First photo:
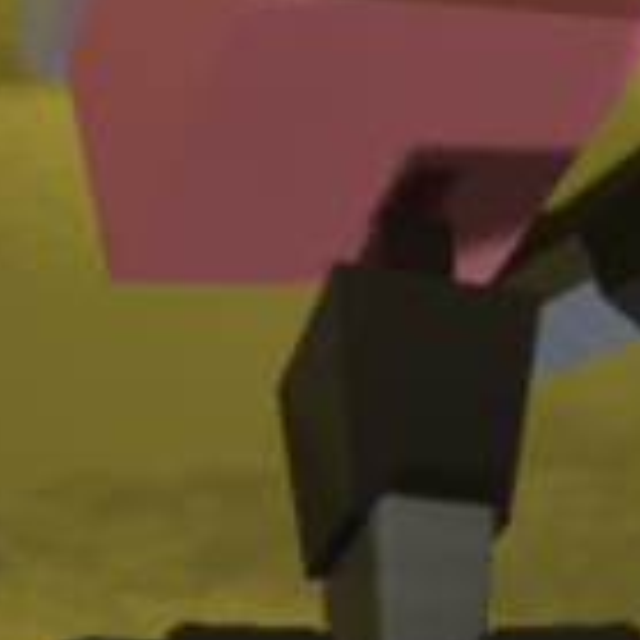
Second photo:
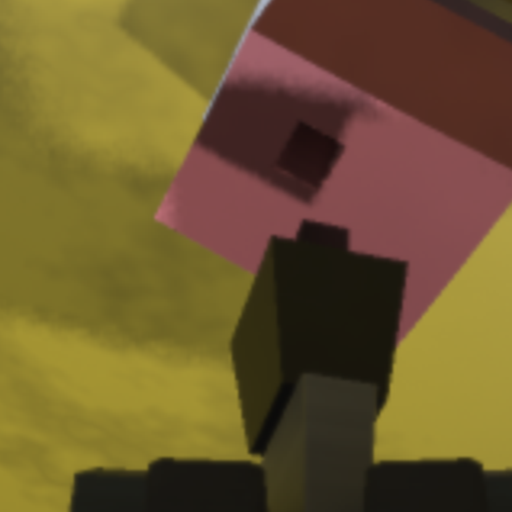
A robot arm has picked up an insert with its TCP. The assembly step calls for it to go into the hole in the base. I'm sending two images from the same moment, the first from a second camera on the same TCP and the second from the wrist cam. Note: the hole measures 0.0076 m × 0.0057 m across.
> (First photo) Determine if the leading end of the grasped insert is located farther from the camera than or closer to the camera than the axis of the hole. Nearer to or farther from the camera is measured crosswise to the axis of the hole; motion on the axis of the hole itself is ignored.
Closer

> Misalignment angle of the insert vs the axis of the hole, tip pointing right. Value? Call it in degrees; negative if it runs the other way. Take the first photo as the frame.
16

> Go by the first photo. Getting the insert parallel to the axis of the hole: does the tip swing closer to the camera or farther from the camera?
Closer

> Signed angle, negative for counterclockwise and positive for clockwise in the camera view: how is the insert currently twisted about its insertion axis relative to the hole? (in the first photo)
-8°

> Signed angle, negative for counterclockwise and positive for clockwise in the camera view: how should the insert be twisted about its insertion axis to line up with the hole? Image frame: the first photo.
8°
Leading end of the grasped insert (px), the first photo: (404, 239)
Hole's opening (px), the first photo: (415, 200)
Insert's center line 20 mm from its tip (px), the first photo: (404, 475)
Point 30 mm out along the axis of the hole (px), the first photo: (543, 523)
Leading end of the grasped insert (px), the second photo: (316, 245)
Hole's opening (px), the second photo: (308, 157)
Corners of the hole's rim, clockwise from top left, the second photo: (299, 122), (344, 146), (317, 190), (274, 166)
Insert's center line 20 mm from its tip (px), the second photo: (316, 382)
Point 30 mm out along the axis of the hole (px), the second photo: (212, 336)
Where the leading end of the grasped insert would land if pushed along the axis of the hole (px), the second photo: (335, 204)
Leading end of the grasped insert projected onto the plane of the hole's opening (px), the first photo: (375, 162)

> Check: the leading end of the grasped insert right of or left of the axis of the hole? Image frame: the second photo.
Right

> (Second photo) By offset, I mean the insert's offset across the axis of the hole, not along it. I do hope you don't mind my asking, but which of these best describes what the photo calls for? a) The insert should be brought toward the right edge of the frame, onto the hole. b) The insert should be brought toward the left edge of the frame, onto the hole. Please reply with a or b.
b

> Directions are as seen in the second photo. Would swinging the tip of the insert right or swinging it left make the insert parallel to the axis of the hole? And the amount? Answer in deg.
17° right

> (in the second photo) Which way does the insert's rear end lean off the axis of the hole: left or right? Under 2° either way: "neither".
Right
